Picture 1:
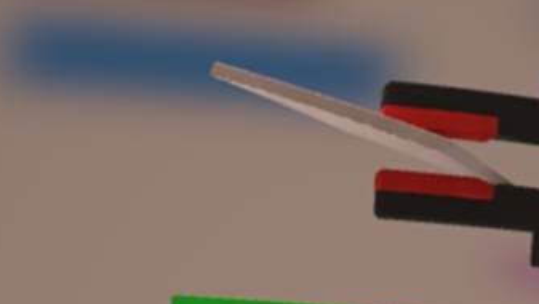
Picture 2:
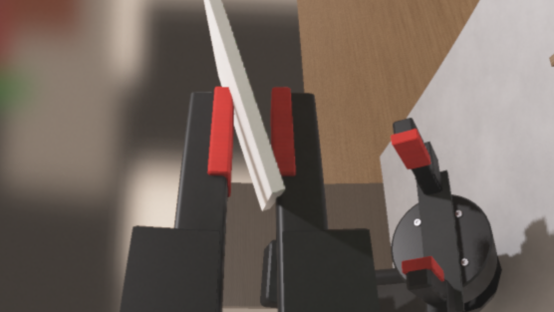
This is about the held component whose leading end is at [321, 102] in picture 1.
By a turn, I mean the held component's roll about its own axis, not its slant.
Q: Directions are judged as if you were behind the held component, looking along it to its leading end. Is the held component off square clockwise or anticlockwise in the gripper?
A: Anticlockwise
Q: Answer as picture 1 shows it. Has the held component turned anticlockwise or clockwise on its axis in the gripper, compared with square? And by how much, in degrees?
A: Clockwise, 18°
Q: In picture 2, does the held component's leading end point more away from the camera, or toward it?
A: Away
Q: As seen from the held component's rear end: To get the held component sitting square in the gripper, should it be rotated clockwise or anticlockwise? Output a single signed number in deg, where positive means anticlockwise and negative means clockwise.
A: -18
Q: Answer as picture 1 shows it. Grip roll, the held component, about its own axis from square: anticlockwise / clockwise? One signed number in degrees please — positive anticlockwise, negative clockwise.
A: -18
